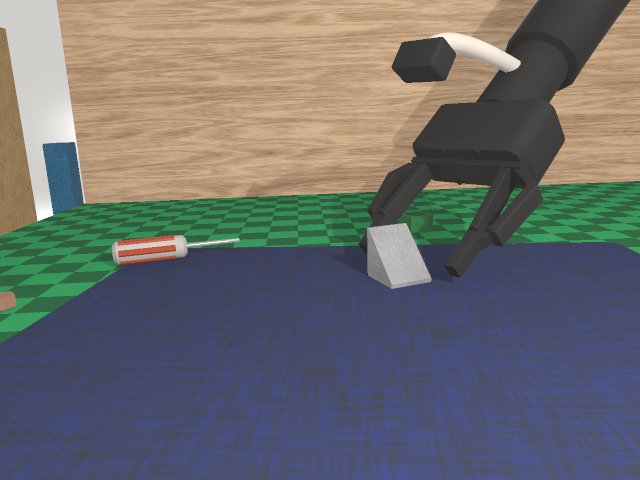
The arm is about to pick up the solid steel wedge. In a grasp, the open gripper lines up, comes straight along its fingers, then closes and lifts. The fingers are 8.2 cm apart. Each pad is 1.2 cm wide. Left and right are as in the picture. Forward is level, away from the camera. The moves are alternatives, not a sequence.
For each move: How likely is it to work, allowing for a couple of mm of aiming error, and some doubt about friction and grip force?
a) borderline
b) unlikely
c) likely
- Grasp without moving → b
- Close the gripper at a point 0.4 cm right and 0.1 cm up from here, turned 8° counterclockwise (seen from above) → b
